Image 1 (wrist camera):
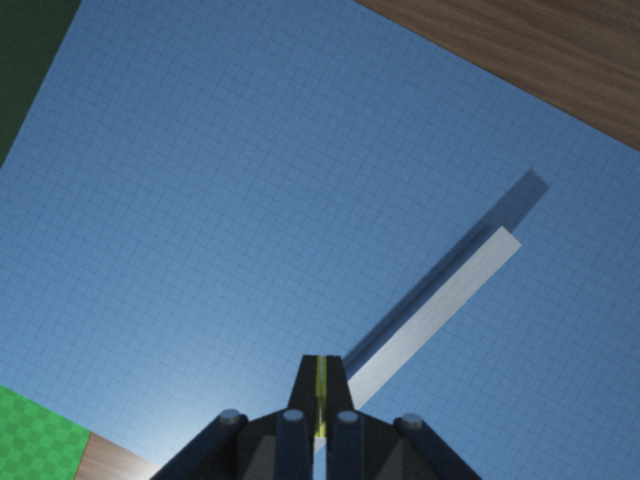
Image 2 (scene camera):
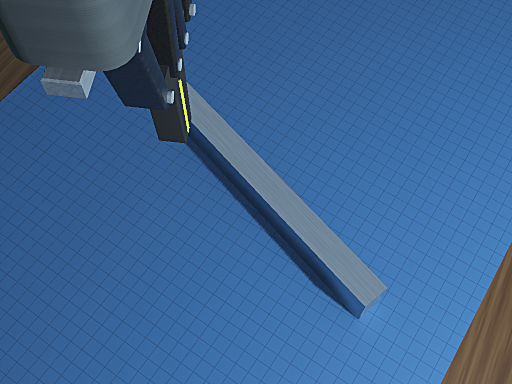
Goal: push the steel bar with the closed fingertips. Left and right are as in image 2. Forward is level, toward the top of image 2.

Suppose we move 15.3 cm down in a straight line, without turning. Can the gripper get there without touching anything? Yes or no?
No
